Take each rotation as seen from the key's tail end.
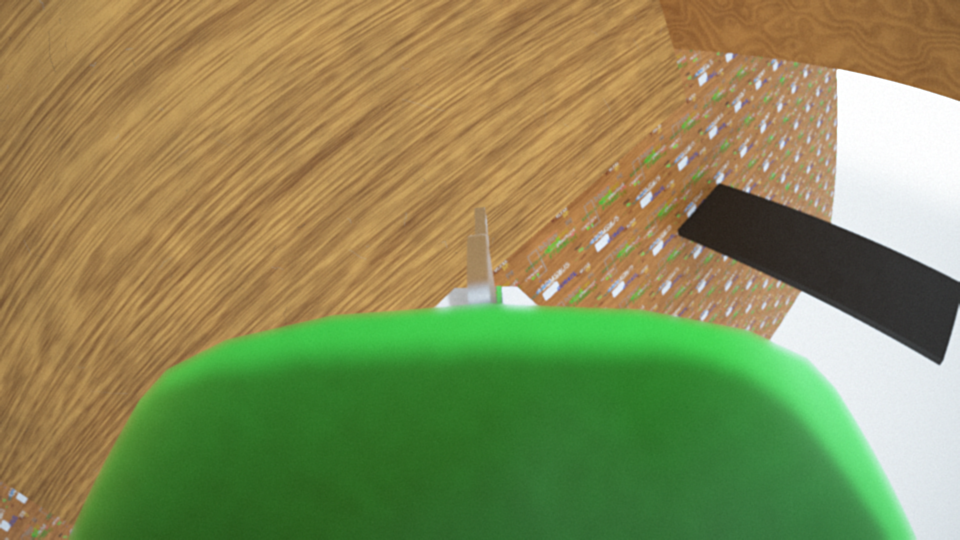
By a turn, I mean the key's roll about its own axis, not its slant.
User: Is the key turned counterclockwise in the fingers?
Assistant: yes
